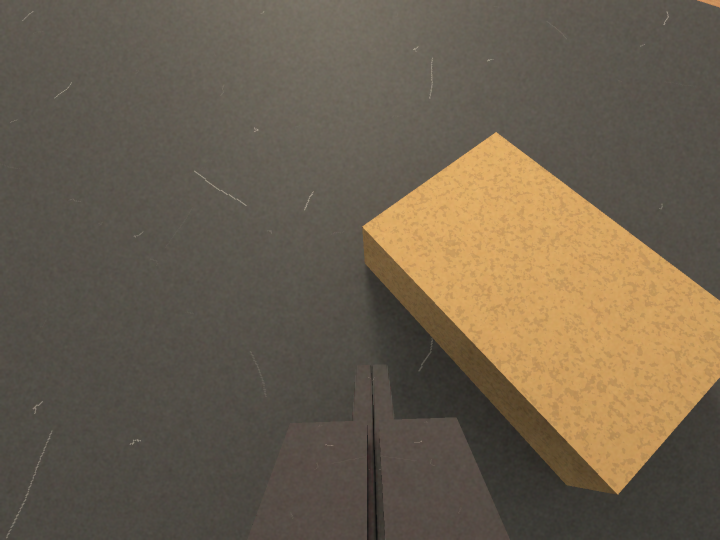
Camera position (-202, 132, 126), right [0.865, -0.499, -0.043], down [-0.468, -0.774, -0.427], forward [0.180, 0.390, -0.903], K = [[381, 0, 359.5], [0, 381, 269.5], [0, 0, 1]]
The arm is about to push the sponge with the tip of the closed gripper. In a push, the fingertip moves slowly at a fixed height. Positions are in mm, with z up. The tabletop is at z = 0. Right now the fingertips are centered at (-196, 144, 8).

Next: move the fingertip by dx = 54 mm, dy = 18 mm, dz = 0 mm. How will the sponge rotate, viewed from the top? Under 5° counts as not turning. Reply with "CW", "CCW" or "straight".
CW
